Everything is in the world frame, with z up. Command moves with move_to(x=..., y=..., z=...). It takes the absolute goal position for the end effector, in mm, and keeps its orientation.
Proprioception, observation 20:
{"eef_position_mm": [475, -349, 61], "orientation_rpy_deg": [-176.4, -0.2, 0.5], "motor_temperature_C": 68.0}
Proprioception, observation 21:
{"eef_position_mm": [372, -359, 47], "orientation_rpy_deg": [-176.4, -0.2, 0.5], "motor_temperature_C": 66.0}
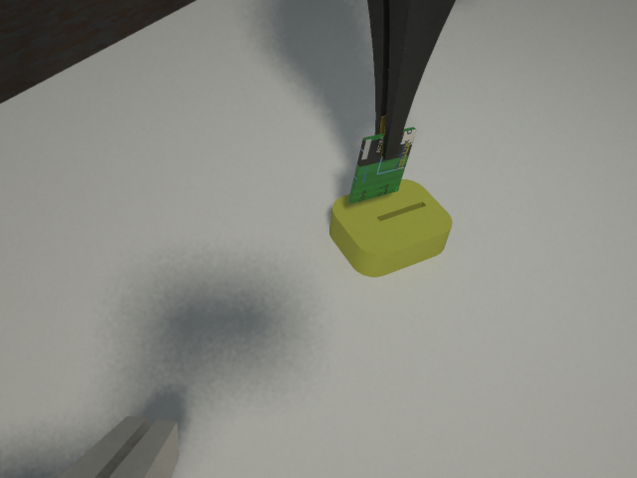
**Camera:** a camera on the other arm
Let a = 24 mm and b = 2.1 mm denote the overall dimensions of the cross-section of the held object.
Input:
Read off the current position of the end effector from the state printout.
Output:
[372, -359, 47]

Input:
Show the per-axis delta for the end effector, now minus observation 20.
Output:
[-103, -10, -14]

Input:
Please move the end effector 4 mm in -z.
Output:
move_to(x=372, y=-359, z=43)
